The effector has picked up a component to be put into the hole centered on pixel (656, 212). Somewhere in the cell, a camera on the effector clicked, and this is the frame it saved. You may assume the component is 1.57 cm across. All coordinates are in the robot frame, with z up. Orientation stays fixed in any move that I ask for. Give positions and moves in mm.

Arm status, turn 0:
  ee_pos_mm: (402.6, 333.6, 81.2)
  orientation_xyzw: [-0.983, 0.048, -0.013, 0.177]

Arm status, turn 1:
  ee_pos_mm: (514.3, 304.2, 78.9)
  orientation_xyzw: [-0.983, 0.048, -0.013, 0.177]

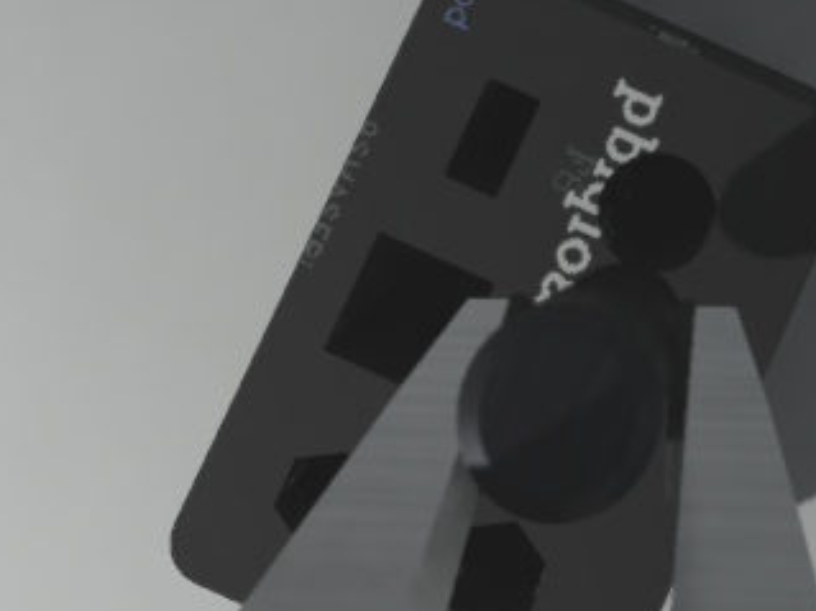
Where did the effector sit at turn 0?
(402.6, 333.6, 81.2)
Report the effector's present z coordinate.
78.9 mm
